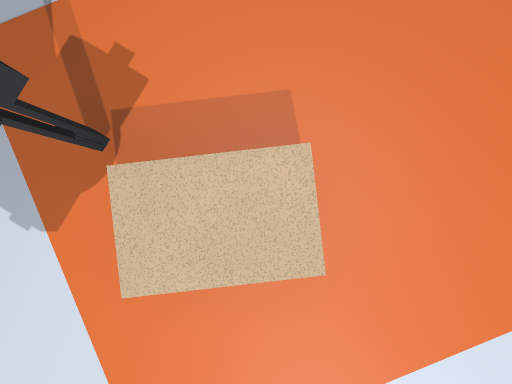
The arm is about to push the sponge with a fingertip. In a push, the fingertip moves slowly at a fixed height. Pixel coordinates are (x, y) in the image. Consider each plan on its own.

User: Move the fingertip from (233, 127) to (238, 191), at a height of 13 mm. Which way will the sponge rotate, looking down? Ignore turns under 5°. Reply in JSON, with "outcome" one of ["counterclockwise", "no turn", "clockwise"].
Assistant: {"outcome": "clockwise"}

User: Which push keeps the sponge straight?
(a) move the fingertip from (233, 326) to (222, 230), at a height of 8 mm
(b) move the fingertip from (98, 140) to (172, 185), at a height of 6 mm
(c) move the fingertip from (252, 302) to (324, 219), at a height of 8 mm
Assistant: (a)

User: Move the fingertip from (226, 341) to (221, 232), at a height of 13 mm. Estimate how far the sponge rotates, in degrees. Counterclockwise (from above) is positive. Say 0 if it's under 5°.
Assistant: 0

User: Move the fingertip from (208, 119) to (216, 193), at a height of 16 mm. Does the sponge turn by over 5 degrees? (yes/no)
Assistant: no

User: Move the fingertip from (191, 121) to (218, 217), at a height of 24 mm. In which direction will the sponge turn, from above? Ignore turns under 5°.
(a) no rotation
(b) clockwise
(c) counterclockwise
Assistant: a

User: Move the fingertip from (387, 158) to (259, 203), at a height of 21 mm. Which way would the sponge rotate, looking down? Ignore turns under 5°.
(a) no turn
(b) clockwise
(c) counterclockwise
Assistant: a

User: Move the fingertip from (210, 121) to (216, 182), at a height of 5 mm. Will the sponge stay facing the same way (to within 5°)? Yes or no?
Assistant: Yes

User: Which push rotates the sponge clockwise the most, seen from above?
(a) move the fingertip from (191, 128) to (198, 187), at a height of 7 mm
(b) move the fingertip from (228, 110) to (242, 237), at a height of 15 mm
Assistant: (b)

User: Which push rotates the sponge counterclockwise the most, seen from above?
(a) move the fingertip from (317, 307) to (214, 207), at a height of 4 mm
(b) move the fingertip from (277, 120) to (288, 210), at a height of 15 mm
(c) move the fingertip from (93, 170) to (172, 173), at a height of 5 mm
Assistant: (a)
